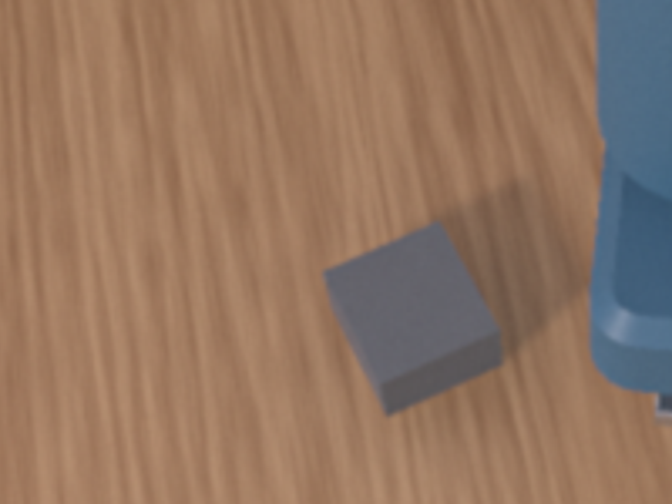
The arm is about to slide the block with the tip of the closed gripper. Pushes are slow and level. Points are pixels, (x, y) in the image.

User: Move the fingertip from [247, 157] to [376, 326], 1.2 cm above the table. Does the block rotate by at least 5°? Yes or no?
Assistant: Yes
